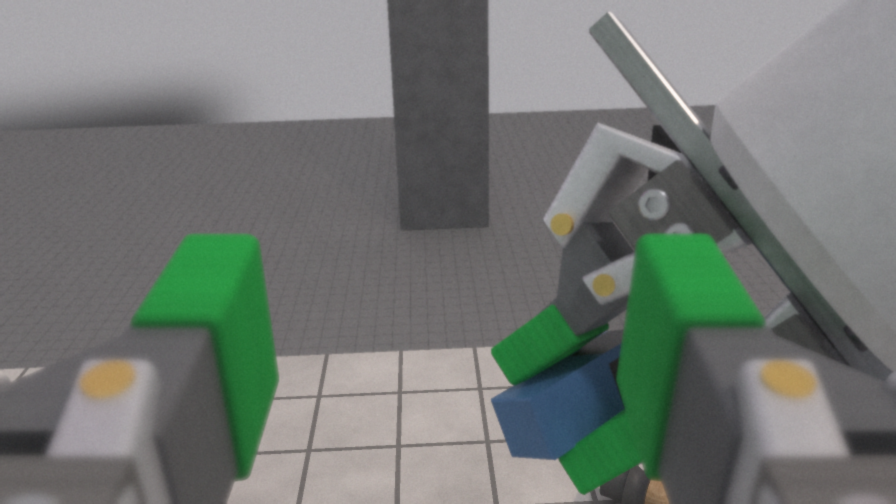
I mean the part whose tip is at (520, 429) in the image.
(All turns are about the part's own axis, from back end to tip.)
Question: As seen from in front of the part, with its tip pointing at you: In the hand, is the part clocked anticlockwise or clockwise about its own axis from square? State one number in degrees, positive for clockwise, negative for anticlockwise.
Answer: +21

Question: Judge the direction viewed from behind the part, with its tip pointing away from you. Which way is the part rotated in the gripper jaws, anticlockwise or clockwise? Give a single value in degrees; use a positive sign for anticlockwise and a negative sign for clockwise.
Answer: +21

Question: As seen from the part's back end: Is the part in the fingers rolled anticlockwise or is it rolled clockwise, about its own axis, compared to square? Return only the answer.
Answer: anticlockwise

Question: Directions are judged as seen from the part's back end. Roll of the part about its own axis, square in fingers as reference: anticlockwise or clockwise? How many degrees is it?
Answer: anticlockwise, 21°
